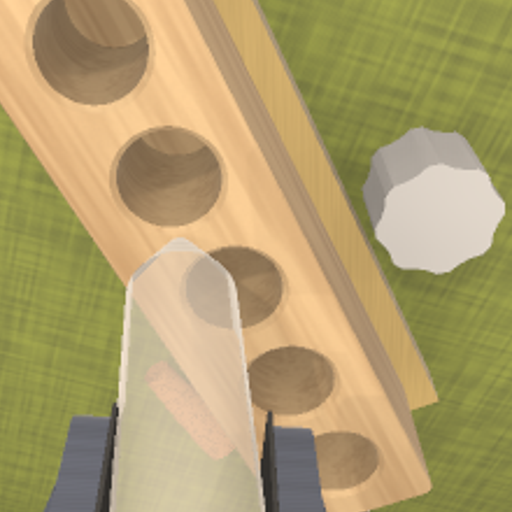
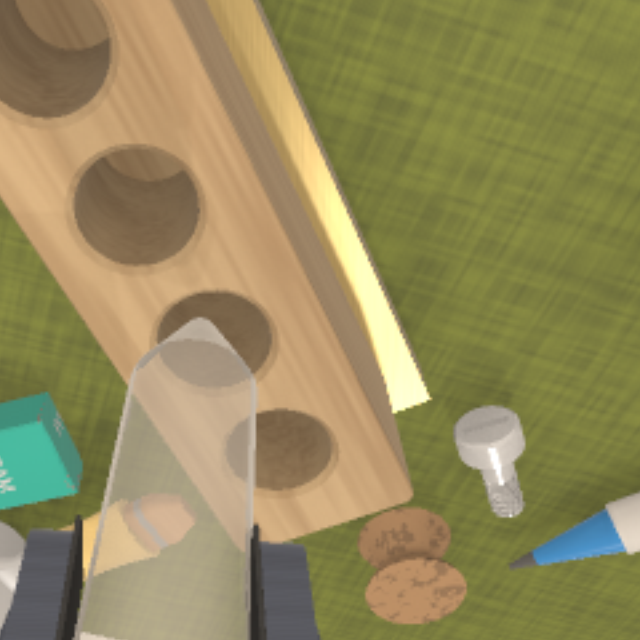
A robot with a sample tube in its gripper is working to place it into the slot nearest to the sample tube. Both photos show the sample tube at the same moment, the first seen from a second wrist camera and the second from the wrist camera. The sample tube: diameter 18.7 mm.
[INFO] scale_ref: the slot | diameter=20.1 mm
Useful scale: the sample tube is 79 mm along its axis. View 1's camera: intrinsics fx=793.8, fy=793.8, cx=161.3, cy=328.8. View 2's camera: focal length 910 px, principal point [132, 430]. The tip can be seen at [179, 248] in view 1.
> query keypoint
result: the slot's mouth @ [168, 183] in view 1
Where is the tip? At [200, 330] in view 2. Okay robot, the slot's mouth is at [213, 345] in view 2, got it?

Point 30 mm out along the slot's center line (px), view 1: [158, 267]
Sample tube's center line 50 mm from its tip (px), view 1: [185, 435]
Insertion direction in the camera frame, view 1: [0.06, -0.59, 0.80]
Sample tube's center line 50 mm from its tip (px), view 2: [171, 560]
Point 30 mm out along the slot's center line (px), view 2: [213, 457]
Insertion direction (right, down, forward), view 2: [0.07, -0.63, 0.78]
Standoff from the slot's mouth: 9.1 mm
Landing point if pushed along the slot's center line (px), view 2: [201, 301]
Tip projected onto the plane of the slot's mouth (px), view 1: [181, 224]

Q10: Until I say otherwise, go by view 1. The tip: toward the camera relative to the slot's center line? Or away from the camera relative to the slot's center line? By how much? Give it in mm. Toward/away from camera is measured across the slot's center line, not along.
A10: Away, 8.5 mm

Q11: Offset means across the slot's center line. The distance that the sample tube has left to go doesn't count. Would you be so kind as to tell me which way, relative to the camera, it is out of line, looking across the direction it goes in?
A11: Away from the camera

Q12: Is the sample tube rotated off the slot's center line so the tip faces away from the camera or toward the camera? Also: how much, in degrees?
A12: Away, 1°

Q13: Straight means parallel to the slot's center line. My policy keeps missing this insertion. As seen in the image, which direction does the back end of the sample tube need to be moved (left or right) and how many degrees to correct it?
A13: Left, 3 degrees

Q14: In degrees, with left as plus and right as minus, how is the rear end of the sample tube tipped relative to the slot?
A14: -3°

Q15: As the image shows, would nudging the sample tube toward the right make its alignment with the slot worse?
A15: Yes
